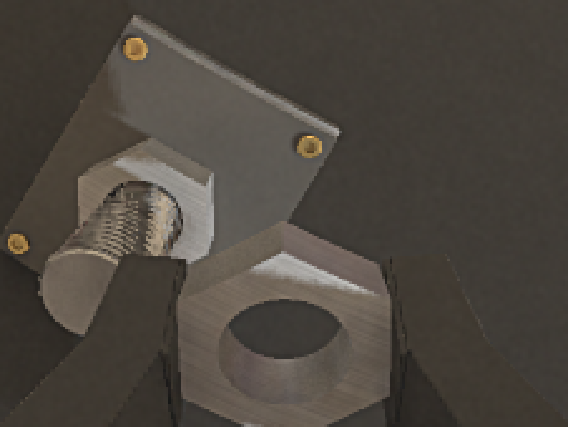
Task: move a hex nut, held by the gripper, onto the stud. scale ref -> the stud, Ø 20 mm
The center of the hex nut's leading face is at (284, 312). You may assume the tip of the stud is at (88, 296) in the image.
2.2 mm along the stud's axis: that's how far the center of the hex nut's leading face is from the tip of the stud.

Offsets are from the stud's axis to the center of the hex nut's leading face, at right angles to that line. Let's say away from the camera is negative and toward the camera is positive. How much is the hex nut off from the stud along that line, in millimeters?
+10.0 mm
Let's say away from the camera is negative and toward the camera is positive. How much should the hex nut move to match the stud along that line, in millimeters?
-10.0 mm
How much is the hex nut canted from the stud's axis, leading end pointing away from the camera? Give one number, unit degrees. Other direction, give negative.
0
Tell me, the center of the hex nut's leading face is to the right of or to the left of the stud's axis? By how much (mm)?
Right, 33.5 mm
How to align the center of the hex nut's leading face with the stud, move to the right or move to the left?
Left
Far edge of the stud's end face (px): (77, 333)
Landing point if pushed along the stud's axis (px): (284, 307)
